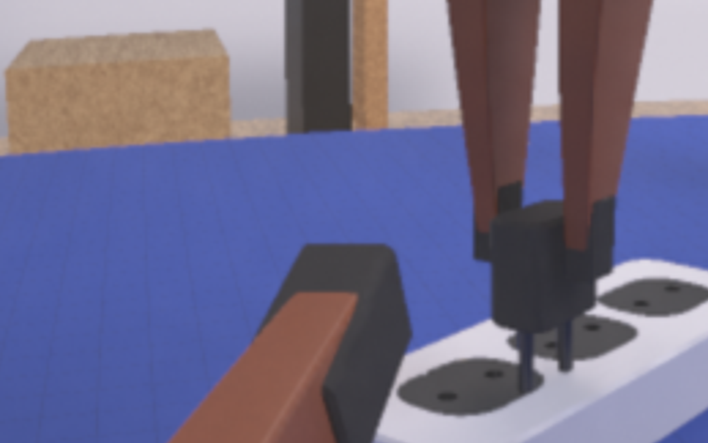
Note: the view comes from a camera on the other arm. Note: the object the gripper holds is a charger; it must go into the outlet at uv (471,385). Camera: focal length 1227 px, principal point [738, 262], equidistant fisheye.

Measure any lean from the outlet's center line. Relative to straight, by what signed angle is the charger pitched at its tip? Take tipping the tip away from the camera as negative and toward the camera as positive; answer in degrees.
+3°
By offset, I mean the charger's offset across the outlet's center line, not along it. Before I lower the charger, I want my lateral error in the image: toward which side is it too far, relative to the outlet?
The right.
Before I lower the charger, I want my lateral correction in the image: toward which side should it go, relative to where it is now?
The left.
